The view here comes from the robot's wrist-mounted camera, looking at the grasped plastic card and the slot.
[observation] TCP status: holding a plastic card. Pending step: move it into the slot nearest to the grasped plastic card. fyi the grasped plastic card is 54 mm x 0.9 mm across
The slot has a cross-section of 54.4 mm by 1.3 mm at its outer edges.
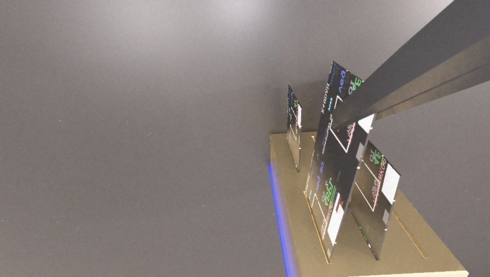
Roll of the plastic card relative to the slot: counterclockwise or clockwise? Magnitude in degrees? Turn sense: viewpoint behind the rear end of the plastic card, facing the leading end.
0 deg
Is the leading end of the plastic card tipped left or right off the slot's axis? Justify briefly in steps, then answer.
Leading end at [316, 219]
50 mm back along its center line: [334, 145]
If it were straight, that would be at [323, 145]
The difference has a component of 11.3 px right
At about 2.1 px/mm, that's 11.3 / 2.1 = 5.4 mm
Its rear end leans asin(5.4 / 50) = 6° that way, so its leading end points left
Final answer: Left
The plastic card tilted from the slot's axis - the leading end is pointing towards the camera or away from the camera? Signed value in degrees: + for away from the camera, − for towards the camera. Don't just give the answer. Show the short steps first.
If it were straight, the plastic card would be seen about 45° from end-on
It's seen about 48° from end-on
Its rear end leans 48 - 45 = 3° away from the camera, so its leading end points towards the camera
Final answer: -3
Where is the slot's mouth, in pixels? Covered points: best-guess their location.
[315, 221]
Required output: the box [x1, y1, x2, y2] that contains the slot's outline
[304, 192, 330, 260]
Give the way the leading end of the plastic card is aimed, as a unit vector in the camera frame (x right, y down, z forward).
[-0.06, 0.88, 0.47]
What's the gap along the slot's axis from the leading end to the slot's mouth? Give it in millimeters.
1.7 mm
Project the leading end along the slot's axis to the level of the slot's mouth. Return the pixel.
[315, 221]
